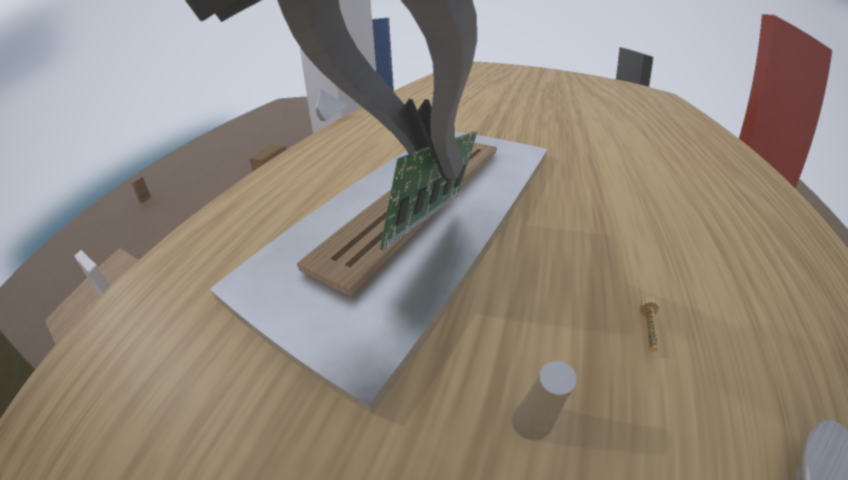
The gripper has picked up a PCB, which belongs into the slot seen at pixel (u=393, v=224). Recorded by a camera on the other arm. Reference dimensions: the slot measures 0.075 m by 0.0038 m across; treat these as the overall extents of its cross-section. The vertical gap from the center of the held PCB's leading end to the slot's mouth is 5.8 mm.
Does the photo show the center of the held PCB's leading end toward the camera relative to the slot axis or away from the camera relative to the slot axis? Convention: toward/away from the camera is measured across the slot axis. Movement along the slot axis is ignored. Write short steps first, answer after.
Bottom at (425, 218), slot at (393, 224)
Gap along the axis ≈ 5.8 mm
Pushed straight in, it lands at (425, 228)
Its miss has a component of 6.6 px toward the camera
Scale that way ≈ 1.11 px/mm
Offset = 6.6 / 1.11 = 5.9 mm
Answer: Toward
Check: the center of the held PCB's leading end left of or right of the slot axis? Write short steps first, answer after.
Bottom at (425, 218), slot at (393, 224)
Gap along the axis ≈ 5.8 mm
Pushed straight in, it lands at (425, 228)
Its miss has a component of 31.4 px right
Scale that way ≈ 1.96 px/mm
Offset = 31.4 / 1.96 = 16.0 mm
Answer: Right
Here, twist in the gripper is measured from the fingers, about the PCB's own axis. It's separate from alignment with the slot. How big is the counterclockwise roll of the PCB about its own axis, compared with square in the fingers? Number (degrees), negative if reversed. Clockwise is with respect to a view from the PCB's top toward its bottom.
+1
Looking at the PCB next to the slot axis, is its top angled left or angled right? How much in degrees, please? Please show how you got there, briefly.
Bottom at (425, 218)
20 mm back along its center line: (434, 183)
If it were straight, that would be at (423, 182)
The difference has a component of 11.0 px right
At about 2.15 px/mm, that's 11.0 / 2.15 = 5.1 mm
Its top leans asin(5.1 / 20) = 15° that way, so its bottom points left
Answer: Right, 15°
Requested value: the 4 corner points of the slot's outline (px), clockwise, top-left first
(344, 265), (426, 191), (432, 193), (350, 267)
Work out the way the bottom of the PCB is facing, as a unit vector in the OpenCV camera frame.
[-0.22, 0.80, 0.57]
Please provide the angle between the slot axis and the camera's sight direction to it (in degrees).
56°
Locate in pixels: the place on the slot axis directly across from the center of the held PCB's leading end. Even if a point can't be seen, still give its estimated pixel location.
(392, 214)
